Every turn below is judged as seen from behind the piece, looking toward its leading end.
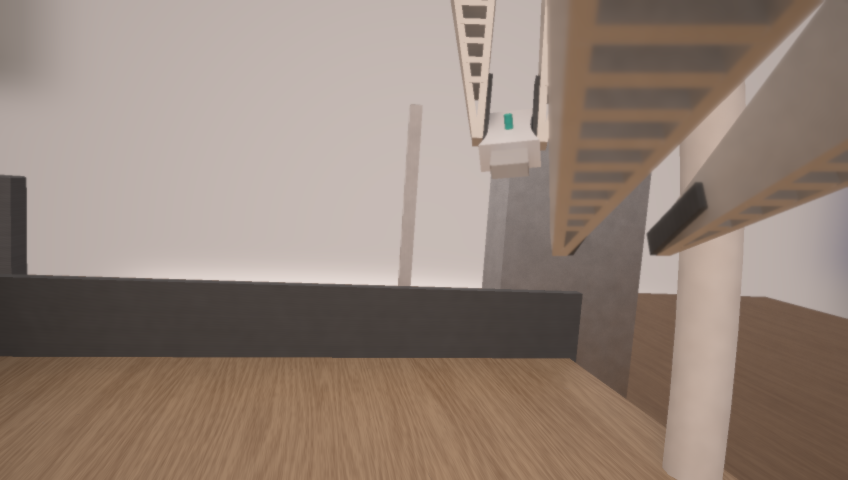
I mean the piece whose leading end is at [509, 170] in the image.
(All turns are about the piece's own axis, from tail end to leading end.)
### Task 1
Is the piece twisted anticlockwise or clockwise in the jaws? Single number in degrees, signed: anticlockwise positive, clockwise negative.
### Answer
-9
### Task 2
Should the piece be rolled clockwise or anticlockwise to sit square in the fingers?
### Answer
anticlockwise
